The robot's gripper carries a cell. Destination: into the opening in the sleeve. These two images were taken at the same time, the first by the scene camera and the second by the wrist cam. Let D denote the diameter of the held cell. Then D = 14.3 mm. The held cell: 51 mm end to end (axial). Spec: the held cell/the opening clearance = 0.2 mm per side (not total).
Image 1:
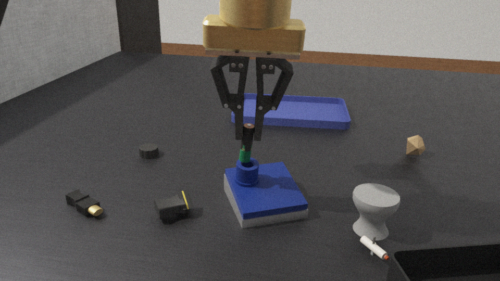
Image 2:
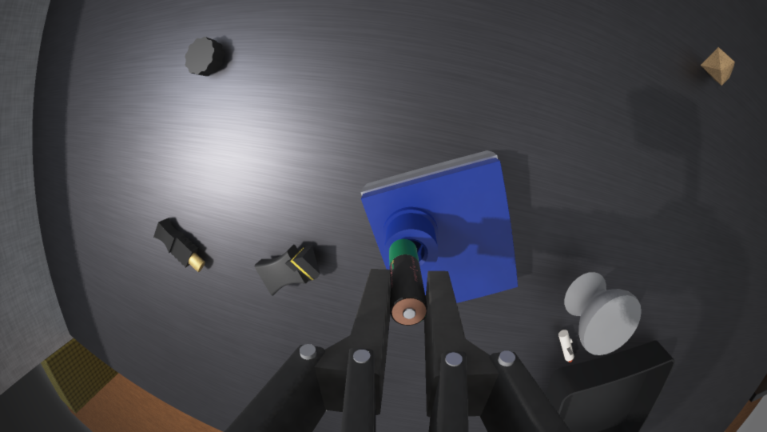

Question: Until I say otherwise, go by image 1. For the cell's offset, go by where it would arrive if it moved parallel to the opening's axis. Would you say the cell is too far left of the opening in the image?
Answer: Yes
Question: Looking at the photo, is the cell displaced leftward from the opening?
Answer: Yes
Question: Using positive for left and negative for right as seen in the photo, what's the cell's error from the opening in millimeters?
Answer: +4.4 mm
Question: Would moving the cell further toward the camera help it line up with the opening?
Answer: Yes
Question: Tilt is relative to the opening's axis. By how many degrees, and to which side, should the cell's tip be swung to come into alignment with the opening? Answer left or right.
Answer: 3 degrees, right
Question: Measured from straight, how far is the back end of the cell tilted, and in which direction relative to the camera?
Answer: 2°, away from the camera
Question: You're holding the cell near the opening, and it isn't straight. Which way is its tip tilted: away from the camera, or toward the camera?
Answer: toward
